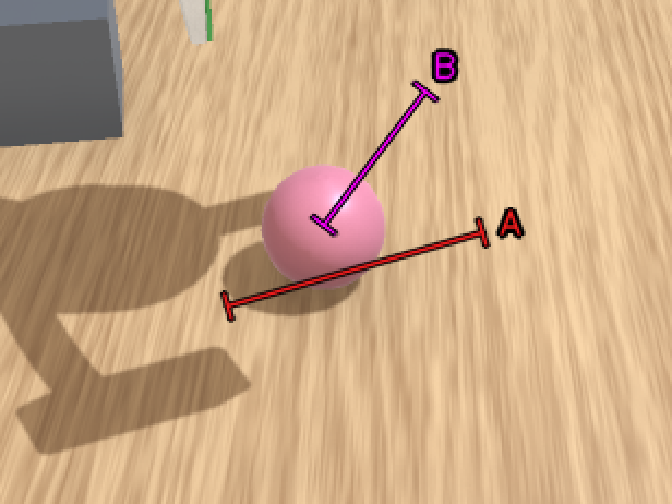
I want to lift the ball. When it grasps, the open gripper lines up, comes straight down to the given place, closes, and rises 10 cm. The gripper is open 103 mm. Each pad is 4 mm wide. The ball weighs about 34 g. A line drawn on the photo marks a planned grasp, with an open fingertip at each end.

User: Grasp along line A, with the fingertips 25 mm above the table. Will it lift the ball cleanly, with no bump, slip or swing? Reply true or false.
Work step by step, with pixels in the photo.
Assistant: Open fingertips: [227, 306] and [482, 232]
Way in: clear.
Between the pads: nothing. They close 3 mm to the side of it.
Answer: false
